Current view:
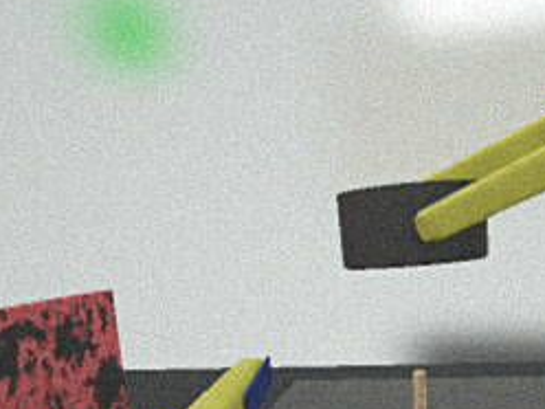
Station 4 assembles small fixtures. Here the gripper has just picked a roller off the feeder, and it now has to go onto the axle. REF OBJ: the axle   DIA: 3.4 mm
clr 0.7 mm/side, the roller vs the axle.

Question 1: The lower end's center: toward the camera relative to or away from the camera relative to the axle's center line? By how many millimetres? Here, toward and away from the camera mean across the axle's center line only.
Hard to tell from this view: somewhere between 10.0 mm toward and 1.0 mm away. I'd look again from closer, or from another side.
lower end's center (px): (415, 263)
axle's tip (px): (419, 371)
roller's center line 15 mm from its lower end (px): (411, 205)

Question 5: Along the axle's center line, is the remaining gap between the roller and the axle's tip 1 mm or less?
no
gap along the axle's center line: 30.4 mm
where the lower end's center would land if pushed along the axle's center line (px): (418, 372)
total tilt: 3°
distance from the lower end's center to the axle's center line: 1.2 mm
